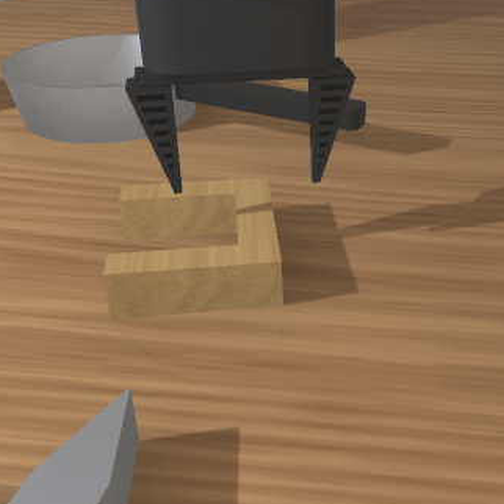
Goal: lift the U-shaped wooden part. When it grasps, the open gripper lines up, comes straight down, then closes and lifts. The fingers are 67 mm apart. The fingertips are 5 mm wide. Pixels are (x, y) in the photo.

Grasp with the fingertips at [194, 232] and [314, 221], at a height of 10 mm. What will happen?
It's held firmly, and lifts cleanly.
